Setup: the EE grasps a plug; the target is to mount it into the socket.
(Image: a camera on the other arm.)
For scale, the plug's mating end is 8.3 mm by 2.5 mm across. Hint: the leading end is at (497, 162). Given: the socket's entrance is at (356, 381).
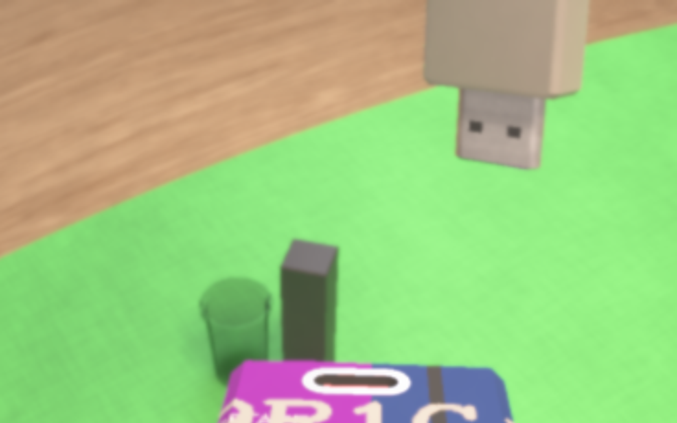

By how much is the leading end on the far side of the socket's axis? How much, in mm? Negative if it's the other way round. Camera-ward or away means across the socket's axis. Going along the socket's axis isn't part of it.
0.9
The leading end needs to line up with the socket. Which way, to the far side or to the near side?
Near side
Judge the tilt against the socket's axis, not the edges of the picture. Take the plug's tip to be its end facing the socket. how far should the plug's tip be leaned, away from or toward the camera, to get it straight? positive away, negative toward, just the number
+4°
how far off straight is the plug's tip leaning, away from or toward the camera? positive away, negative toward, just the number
-4°
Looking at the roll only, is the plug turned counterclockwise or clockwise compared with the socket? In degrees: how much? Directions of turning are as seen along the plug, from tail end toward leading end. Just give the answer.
28 degrees clockwise
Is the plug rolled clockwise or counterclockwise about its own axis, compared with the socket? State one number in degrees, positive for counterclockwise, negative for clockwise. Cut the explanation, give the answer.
-28
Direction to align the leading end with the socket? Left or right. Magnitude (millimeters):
12.3 mm left
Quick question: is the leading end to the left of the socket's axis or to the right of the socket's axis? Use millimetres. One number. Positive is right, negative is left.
12.3
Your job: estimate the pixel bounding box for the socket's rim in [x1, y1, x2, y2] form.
[313, 373, 399, 389]
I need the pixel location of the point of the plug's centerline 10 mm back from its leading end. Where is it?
(504, 56)
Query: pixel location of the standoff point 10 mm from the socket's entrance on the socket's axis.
(358, 291)
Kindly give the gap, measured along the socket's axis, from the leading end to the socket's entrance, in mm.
23.5
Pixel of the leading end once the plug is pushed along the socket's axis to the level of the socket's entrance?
(476, 384)
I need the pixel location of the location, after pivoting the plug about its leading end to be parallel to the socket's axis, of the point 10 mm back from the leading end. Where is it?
(506, 57)
